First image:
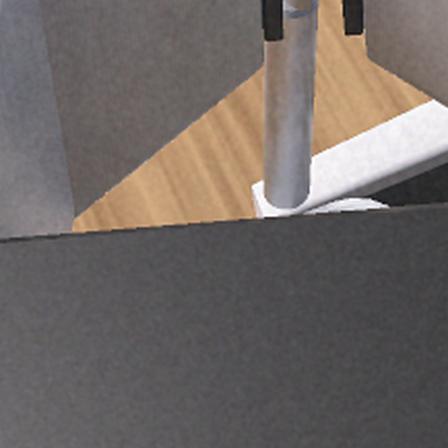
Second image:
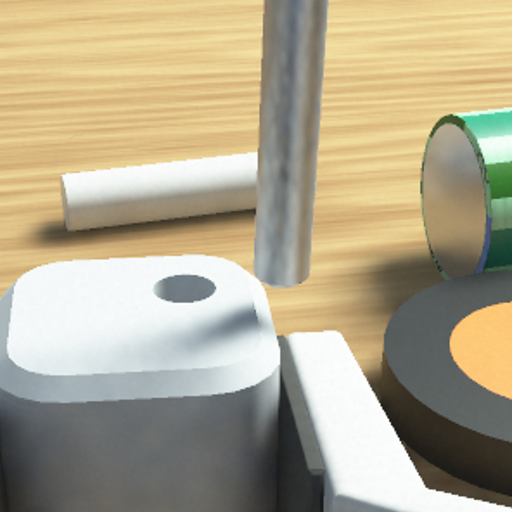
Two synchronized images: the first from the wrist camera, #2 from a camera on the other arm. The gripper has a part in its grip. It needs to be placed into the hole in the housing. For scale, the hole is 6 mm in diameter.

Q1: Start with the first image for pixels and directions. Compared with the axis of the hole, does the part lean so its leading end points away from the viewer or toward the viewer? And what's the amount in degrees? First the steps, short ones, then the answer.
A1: If it were straight, the part would be seen about 30° from end-on
It's seen about 32° from end-on
Its tail end leans 32 - 30 = 2° away from the viewer, so its leading end points toward the viewer
Final answer: 2° toward
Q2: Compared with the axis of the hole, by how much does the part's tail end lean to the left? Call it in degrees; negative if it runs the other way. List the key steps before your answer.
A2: Leading end at (286, 191)
30 mm back along its center line: (291, 16)
If it were straight, that would be at (281, 26)
The difference has a component of 9.9 px to the right
At about 10.59 px/mm, that's 9.9 / 10.59 = 0.9 mm
Its tail end leans asin(0.9 / 30) = 2° that way, so its leading end points to the left
Final answer: -2
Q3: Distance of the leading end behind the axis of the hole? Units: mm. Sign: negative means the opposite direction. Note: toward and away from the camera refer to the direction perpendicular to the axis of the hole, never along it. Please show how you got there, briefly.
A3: The first image: leading end at (286, 191), hole at (273, 291)
The second image: leading end at (281, 277), hole at (184, 288)
Let g be the gap along the axis, d the offset away from the first image's camera, and s the offset to the right in the first image
s ≈ 1.8 mm
In the first image it looks 10.0 mm out along the axis: 0.44 g + 0.9 d - 0.01 s = 10.0
In the second image it looks 0.8 mm out along the axis: 0.89 g - 0.12 d - 0.43 s = 0.8
Solving: g = 3.1 mm, d = 9.6 mm
Final answer: 9.6
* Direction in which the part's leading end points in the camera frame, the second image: [-0.01, 0.81, 0.59]
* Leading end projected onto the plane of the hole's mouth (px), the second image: (280, 307)
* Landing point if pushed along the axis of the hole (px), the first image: (286, 205)
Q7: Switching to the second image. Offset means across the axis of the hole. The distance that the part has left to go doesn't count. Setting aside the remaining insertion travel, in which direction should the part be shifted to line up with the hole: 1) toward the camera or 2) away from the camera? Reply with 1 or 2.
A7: 2
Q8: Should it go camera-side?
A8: No.
